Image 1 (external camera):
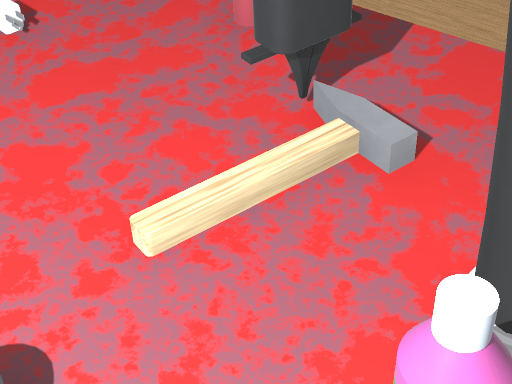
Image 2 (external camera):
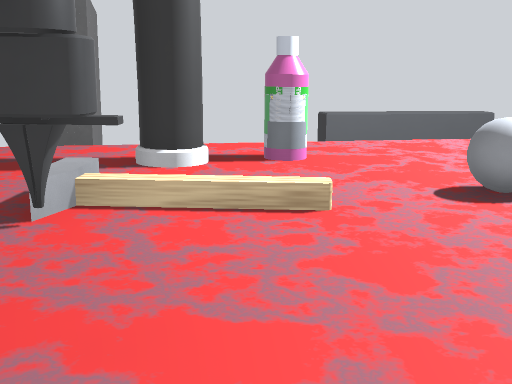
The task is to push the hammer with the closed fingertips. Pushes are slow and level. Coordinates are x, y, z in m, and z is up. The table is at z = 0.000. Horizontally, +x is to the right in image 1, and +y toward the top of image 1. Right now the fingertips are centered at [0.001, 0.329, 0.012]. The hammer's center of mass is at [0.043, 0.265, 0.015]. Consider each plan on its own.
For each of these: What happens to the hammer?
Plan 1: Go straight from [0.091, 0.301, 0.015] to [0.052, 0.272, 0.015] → It slides along with almost no turn.
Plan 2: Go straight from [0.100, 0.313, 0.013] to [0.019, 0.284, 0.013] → It slides, and turns counterclockwise by about 30° (seen from above).
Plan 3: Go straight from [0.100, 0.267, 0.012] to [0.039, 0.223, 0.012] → It slides, and turns clockwise by about 45° (seen from above).
